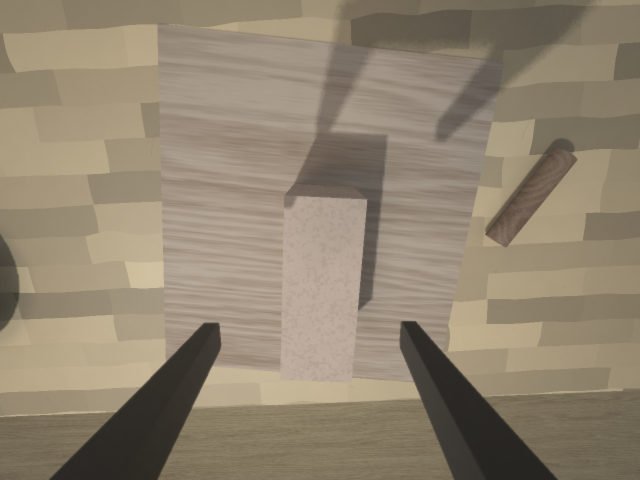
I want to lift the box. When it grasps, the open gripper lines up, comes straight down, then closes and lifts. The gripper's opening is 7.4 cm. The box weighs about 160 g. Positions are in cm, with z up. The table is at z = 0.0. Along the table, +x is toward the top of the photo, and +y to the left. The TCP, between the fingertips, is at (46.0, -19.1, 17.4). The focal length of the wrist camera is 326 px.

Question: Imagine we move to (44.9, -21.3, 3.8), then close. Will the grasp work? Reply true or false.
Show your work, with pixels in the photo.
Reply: Open fingertips: (295, 258) and (384, 258)
Their height above the table: 3.8 cm
Way in: a finger hits the box at (290, 287).
Answer: false
